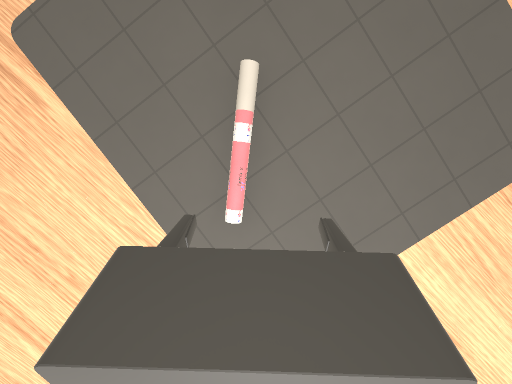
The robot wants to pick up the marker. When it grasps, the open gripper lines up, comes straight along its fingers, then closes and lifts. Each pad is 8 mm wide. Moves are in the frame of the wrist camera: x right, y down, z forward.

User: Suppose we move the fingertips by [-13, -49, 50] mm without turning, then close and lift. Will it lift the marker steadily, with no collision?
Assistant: No.

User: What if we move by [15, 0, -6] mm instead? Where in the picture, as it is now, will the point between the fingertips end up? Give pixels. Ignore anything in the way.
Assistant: [282, 222]

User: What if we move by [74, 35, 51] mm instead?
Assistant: [344, 254]
